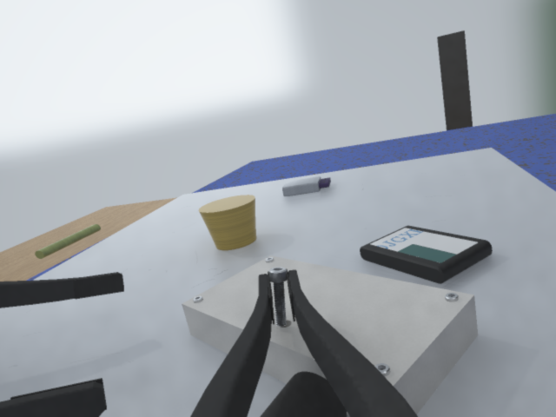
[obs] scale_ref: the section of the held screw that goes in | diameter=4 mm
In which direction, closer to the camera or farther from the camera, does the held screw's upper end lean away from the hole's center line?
farther

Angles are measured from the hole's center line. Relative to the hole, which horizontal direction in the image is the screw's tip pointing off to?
Left

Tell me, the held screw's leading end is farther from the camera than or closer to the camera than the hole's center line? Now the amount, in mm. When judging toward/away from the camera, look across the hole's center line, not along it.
2 mm closer

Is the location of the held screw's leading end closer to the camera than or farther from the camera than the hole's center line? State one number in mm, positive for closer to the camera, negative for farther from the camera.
2
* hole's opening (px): (285, 323)
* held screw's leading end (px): (281, 324)
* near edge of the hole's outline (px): (286, 327)
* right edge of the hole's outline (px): (291, 322)
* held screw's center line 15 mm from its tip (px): (278, 284)
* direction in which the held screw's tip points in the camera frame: [0.06, 0.99, 0.15]
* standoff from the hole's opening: 1 mm
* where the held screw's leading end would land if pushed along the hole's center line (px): (281, 327)
